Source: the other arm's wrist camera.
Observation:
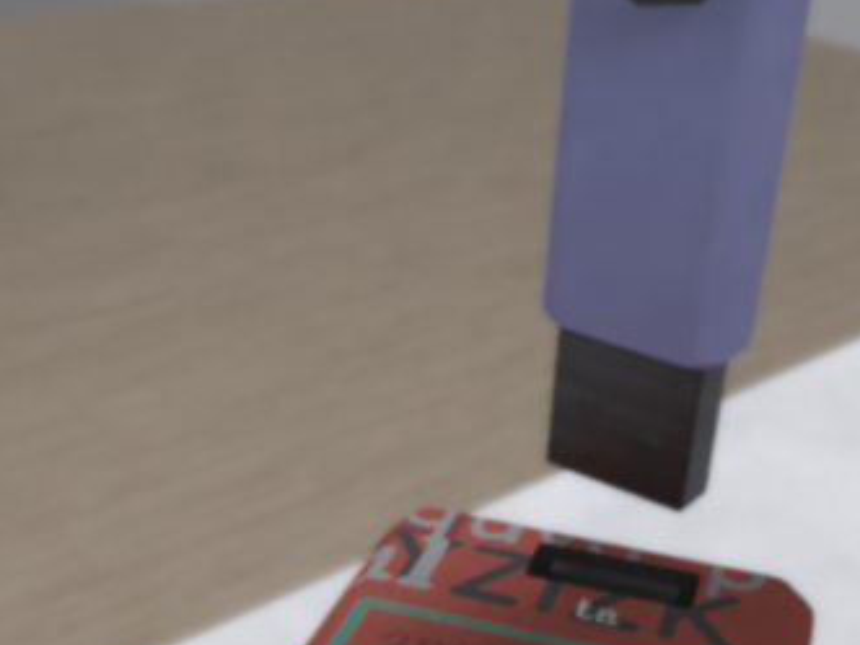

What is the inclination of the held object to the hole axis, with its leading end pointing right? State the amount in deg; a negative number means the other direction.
0
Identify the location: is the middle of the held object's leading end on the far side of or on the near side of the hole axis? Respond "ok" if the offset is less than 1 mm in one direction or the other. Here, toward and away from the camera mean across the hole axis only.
far side
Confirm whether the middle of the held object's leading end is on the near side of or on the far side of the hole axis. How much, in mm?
far side, 6 mm
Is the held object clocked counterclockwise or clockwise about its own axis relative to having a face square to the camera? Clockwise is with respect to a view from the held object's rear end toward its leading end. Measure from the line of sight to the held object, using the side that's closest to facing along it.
clockwise
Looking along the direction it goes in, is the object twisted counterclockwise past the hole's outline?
No.
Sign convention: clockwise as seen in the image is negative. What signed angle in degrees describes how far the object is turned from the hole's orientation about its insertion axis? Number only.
-19
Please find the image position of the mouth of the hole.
(613, 574)
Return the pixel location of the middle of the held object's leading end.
(625, 478)
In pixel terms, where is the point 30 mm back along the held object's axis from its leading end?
(678, 73)
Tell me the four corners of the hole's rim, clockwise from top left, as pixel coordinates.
(539, 541), (702, 574), (692, 610), (522, 575)
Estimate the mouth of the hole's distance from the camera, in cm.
10.0 cm
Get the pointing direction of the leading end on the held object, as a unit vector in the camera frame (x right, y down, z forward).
[-0.09, 0.86, 0.50]
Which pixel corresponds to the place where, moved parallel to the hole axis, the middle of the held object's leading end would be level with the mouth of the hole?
(617, 537)
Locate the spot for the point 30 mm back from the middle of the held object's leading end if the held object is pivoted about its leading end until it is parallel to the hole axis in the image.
(678, 73)
